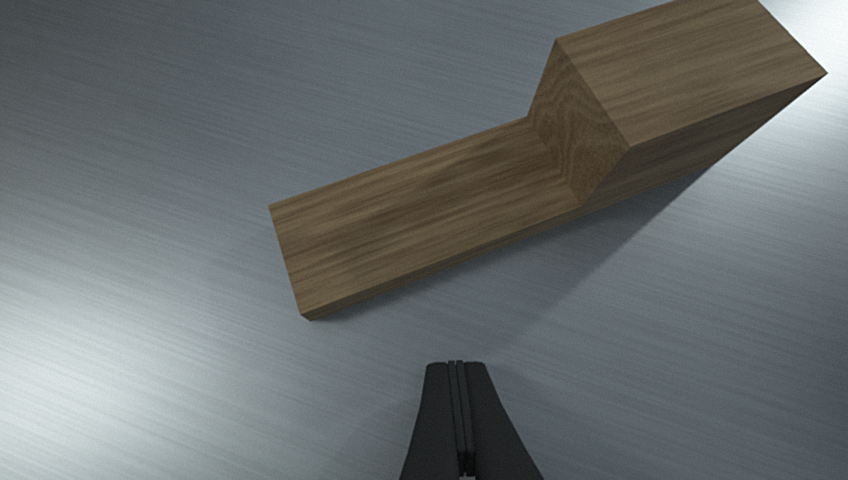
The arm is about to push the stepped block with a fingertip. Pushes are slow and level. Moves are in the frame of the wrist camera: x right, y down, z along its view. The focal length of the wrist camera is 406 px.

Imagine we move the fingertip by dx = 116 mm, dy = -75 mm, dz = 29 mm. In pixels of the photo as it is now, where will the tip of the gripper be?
(796, 118)

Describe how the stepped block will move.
It slides along with almost no turn.
